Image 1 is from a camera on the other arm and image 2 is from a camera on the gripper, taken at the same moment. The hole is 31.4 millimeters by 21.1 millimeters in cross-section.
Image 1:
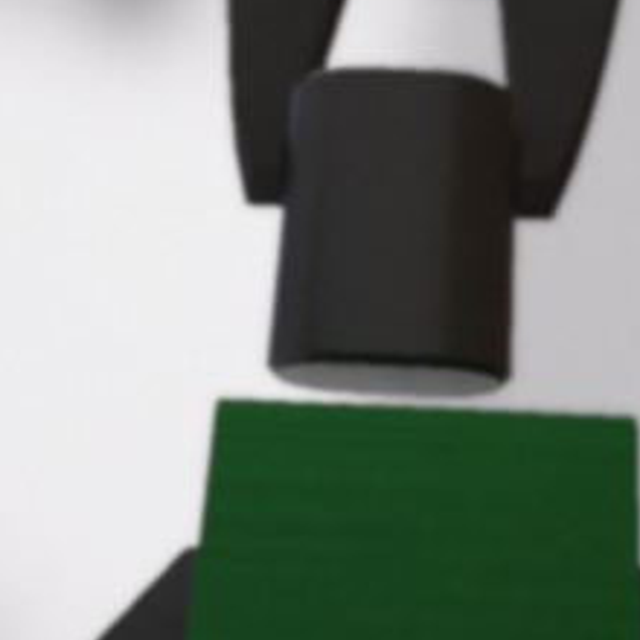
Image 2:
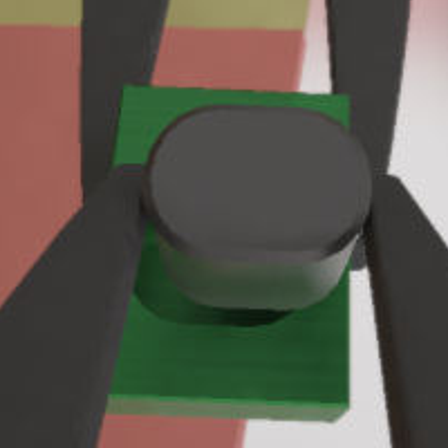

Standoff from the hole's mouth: 0.0075 m
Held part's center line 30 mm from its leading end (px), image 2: (257, 192)
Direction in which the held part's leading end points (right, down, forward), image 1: [-0.04, 0.90, -0.43]
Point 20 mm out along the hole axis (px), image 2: (218, 223)
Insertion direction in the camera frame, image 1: [-0.04, 0.90, -0.43]
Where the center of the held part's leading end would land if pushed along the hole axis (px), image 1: (384, 447)
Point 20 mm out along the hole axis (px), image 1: (439, 281)

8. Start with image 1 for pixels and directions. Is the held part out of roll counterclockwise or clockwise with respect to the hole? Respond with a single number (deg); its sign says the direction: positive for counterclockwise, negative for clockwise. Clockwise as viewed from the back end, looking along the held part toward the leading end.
0
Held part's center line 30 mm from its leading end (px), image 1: (403, 146)
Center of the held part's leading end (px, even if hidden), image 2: (254, 241)
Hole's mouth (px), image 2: (221, 251)
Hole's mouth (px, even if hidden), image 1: (430, 450)
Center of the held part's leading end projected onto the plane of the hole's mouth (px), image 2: (254, 251)

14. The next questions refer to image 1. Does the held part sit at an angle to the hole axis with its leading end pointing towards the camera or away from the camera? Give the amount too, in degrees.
0 degrees

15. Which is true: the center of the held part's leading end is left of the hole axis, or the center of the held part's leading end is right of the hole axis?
Left

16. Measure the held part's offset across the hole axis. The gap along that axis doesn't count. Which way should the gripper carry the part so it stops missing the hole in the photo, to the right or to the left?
It should carry it to the right.
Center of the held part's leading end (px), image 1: (388, 382)

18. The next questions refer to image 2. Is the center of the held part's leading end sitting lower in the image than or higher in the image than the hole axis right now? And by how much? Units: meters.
Higher, 0.0001 m
